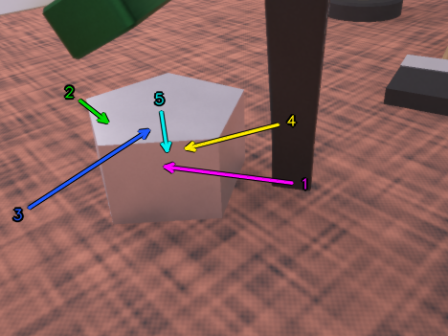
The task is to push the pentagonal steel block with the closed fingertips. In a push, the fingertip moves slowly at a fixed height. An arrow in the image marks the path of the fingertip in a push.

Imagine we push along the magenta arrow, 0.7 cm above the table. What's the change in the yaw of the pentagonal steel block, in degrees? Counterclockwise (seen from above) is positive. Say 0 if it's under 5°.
0
